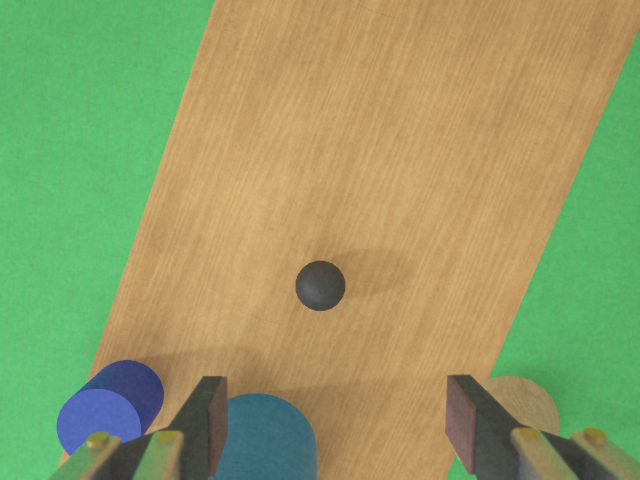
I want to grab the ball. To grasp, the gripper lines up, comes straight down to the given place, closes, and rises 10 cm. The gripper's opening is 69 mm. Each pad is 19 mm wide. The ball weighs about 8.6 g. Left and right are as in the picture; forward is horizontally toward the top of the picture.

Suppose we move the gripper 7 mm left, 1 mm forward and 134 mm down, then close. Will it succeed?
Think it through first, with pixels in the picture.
Open fingertips: (253, 298) and (368, 298)
Their height above the table: 16 mm
Way in: clear.
The fingers overlap it by 14 mm from their tips.
Width at the pads: 29 mm
Once gripped, the pads press on it about 10° from head-on.
Weight: about 8.6 g
Center of mass: (320, 285), 6 mm horizontally from the middle of where it's gripped
The pads can hold that.
Answer: Yes.

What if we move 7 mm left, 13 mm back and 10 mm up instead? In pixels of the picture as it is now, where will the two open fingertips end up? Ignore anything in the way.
(199, 462) and (430, 460)

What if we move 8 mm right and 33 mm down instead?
(261, 365) and (440, 364)
